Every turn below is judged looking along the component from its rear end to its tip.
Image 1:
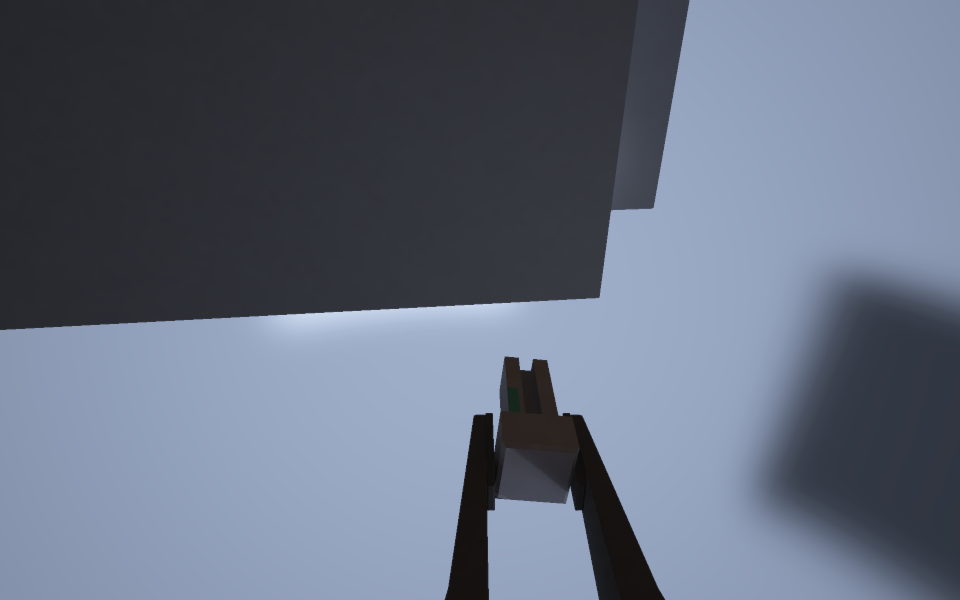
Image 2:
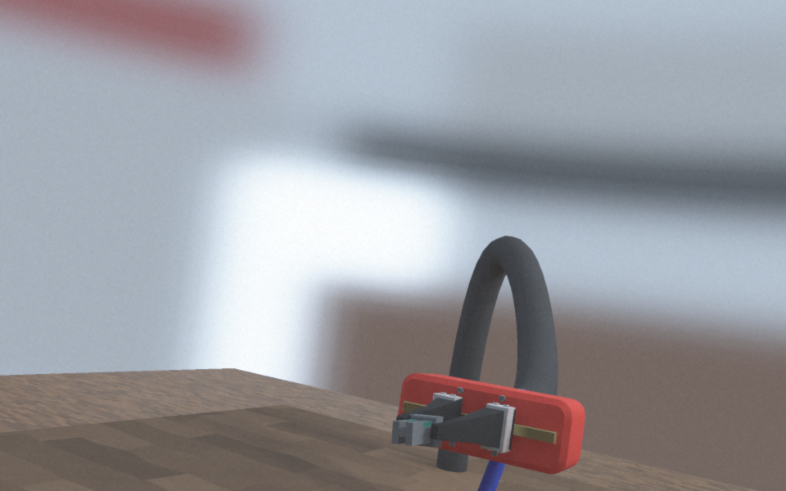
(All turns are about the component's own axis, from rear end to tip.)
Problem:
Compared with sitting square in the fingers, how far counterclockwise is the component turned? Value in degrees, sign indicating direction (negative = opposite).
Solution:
-6.0

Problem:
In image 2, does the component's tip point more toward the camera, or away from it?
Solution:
Toward
